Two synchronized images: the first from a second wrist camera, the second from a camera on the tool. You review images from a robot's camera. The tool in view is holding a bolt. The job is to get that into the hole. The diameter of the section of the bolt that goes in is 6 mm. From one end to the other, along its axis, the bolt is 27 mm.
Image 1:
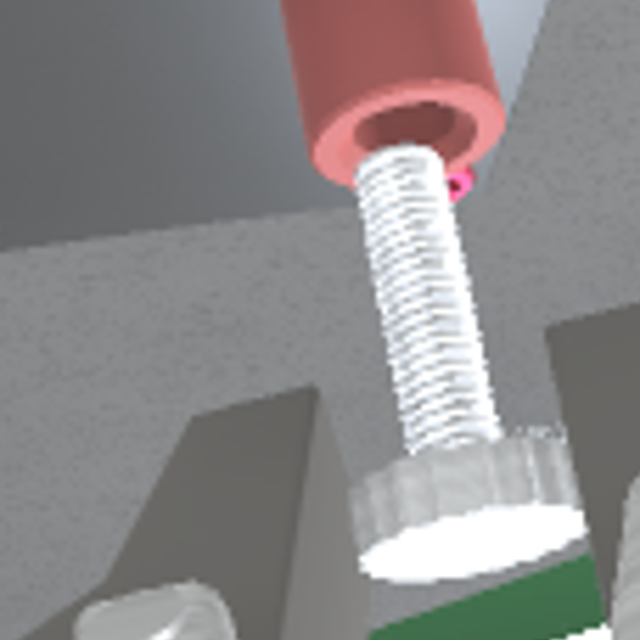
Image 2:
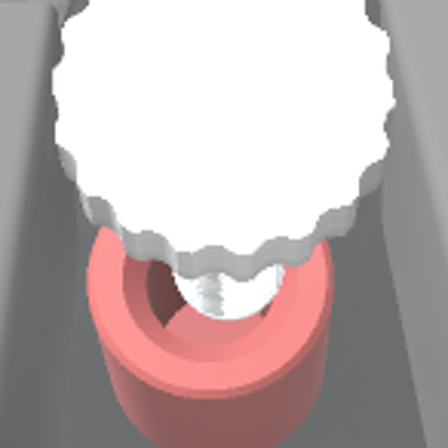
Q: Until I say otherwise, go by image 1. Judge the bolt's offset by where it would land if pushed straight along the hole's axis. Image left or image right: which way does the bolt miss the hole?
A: Image left
